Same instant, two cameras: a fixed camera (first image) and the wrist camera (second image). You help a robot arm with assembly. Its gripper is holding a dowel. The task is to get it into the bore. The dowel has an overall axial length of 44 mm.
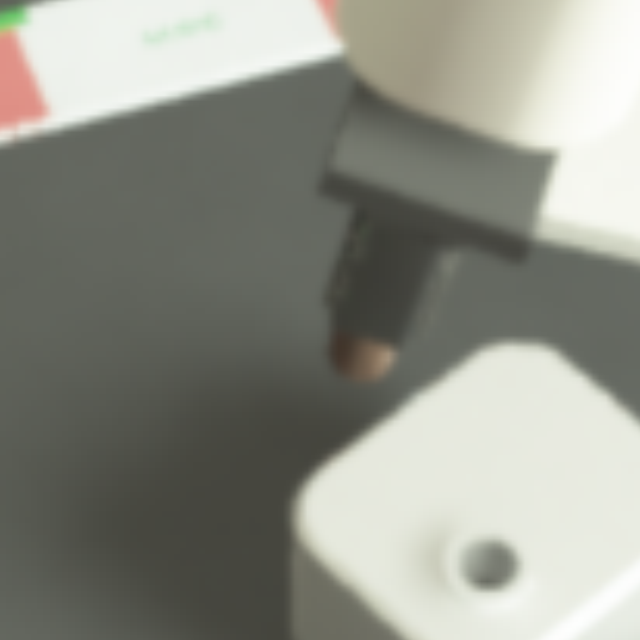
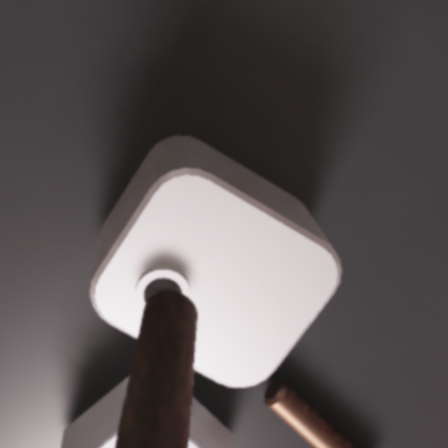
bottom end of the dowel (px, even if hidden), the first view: (358, 356)
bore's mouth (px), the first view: (488, 564)
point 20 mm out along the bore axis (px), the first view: (496, 486)
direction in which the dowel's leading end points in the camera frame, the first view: [-0.04, 0.48, 0.88]
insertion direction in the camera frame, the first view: [0.02, 0.61, 0.80]
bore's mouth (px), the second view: (162, 295)
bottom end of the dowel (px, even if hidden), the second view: (171, 309)
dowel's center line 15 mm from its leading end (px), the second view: (162, 371)
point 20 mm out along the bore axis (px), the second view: (165, 342)
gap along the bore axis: 43 mm
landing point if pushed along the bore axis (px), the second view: (162, 212)
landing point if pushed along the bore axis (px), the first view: (349, 530)

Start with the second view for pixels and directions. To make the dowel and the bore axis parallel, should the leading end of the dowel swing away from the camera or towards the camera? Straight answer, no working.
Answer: away

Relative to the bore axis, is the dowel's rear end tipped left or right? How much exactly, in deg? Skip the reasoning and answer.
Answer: 7° left

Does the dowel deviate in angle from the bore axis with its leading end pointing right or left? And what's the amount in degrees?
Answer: 7° right

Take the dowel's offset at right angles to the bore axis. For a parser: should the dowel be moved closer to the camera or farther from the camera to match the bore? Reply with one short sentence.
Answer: It should be moved farther from the camera.

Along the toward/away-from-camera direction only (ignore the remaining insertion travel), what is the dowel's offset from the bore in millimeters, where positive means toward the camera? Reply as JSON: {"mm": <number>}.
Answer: {"mm": 20}
